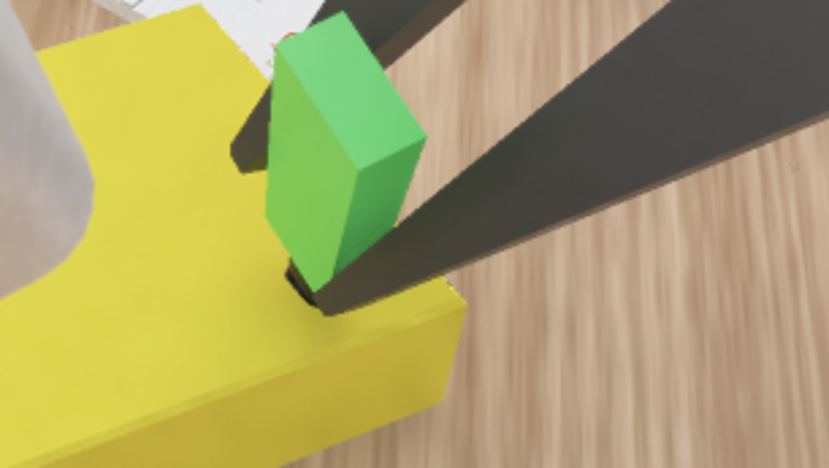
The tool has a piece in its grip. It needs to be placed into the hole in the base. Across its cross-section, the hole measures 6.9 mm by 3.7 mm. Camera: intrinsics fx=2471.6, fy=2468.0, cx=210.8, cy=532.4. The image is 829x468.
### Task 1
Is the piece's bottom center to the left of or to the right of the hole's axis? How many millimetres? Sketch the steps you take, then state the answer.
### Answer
Bottom at (313, 278), hole at (311, 285)
Gap along the axis ≈ 1.0 mm
Pushed straight in, it lands at (311, 285)
Its miss has a component of 0.4 px to the right
Scale that way ≈ 9.88 px/mm
Offset = 0.4 / 9.88 = 0.0 mm
Answer: 0.0 mm
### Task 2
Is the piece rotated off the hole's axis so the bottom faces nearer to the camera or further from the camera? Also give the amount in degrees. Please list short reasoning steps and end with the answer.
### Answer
If it were straight, the piece would be seen about 46° from end-on
It's seen about 27° from end-on
Its top leans 46 - 27 = 19° nearer to the camera, so its bottom points further from the camera
Answer: further, 19°
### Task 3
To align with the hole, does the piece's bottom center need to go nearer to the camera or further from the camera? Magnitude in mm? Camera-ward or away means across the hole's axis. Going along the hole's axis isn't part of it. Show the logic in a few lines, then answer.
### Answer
Bottom at (313, 278), hole at (311, 285)
Gap along the axis ≈ 1.0 mm
Pushed straight in, it lands at (311, 285)
Its miss has a component of 0.2 px nearer to the camera
Scale that way ≈ 6.86 px/mm
Offset = 0.2 / 6.86 = 0.0 mm
Answer: 0.0 mm
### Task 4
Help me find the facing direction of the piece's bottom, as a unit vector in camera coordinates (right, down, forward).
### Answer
[-0.05, 0.35, 0.94]
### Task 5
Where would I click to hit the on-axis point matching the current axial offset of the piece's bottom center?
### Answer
(312, 278)
